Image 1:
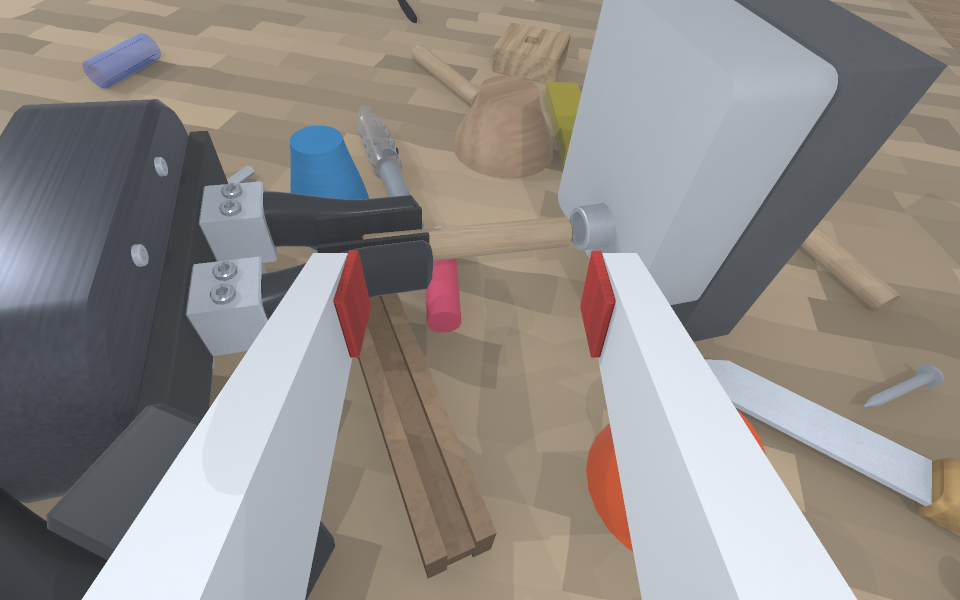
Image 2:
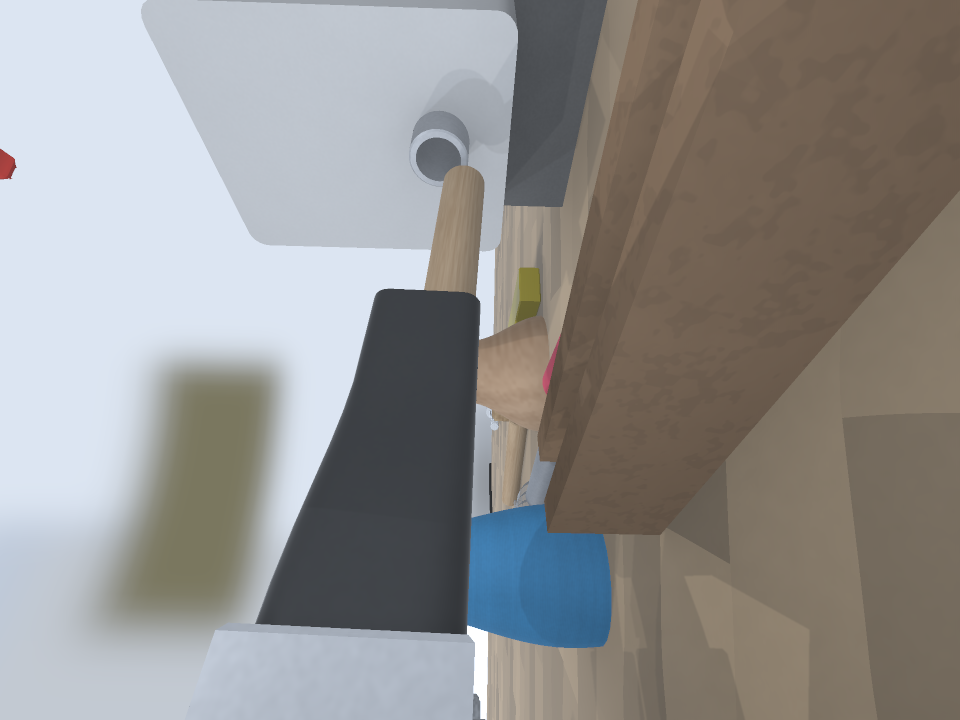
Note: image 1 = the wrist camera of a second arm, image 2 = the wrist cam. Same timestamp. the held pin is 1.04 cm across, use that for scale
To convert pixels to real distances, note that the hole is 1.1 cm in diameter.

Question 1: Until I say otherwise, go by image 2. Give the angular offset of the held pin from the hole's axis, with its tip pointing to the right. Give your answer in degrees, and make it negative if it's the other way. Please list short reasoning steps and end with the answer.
Tip at x=464, y=183
30 mm back along its center line: x=453, y=265
If it were straight, that would be at x=459, y=264
The difference has a component of 6.0 px to the left
At about 4.75 px/mm, that's 6.0 / 4.75 = 1.3 mm
Its tail end leans asin(1.3 / 30) = 2° that way, so its tip points to the right
Answer: 2

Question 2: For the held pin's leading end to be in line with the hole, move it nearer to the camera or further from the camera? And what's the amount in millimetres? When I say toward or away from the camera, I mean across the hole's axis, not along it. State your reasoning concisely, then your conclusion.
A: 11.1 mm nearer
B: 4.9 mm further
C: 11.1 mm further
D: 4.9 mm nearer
Image 2: tip at x=464, y=183, hole at x=438, y=160
Image 1: tip at x=566, y=231, hole at x=578, y=228
Let g be the gap along the axis, d the offset away from image 2's camera, and s the offset to the right in image 2
s ≈ 6.8 mm
In image 2 it looks 4.1 mm out along the axis: 0.49 g + 0.87 d - 0.05 s = 4.1
In image 1 it looks 3.9 mm out along the axis: 0.91 g + 0.26 d + 0.33 s = 3.9
Solving: g = 0.4 mm, d = 4.9 mm
Answer: D

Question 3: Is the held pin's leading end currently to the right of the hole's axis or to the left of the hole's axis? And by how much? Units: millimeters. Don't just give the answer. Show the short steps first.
Tip at x=464, y=183, hole at x=438, y=160
Gap along the axis ≈ 0.4 mm
Pushed straight in, it lands at x=464, y=182
Its miss has a component of 27.7 px to the right
Scale that way ≈ 4.07 px/mm
Offset = 27.7 / 4.07 = 6.8 mm
Answer: Right, 6.8 mm

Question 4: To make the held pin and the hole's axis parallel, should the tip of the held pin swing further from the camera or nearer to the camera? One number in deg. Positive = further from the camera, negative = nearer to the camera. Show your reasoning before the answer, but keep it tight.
If it were straight, the held pin would be seen about 32° from end-on
It's seen about 33° from end-on
Its tail end leans 33 - 32 = 1° further from the camera, so its tip points nearer to the camera
Answer: 1
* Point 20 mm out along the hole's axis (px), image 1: x=520, y=237
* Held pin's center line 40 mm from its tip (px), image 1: x=453, y=242
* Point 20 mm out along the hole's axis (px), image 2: x=432, y=210
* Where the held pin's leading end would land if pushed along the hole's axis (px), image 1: x=567, y=231
